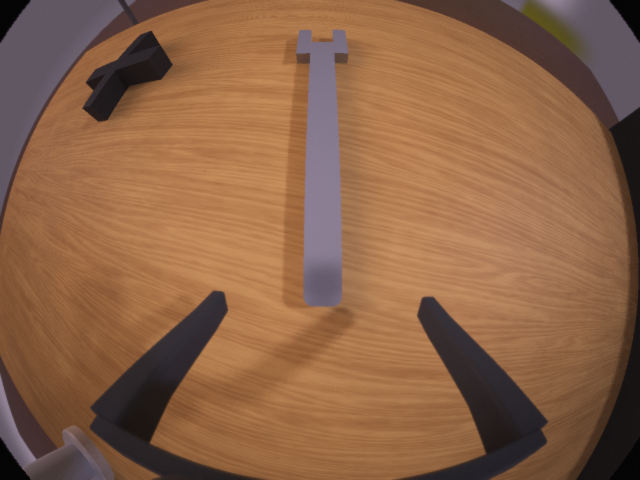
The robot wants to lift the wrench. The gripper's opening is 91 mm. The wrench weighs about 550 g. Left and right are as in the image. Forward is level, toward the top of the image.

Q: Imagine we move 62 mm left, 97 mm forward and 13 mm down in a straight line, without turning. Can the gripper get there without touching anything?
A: Yes
